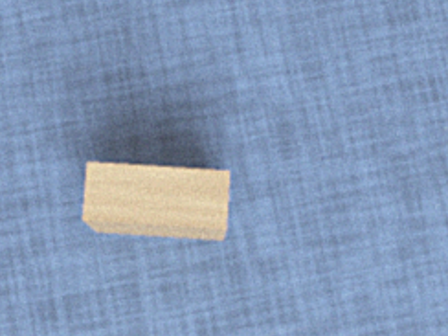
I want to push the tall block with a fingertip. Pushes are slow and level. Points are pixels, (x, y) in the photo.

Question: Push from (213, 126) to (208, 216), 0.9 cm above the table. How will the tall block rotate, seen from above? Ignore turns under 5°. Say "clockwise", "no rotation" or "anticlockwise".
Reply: clockwise

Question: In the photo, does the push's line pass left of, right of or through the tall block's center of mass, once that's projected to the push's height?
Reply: Right of it

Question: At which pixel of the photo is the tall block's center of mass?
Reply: (159, 203)
